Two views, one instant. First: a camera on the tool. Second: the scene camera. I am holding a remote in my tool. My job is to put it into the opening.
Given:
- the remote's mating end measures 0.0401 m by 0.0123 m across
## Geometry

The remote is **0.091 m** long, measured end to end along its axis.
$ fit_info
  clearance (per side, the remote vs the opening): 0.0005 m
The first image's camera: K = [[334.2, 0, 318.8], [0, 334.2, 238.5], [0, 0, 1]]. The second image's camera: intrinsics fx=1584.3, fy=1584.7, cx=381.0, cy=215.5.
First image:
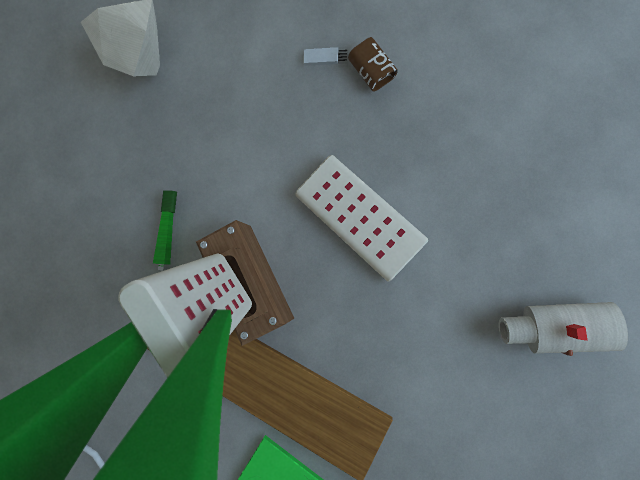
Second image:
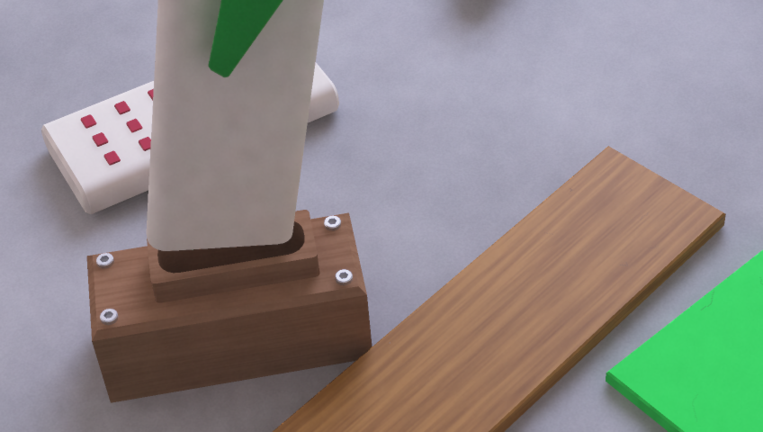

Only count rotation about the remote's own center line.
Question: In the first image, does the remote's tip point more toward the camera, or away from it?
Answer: away
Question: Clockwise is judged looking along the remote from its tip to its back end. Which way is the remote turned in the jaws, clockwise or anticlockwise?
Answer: clockwise
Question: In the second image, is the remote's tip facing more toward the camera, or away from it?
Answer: away
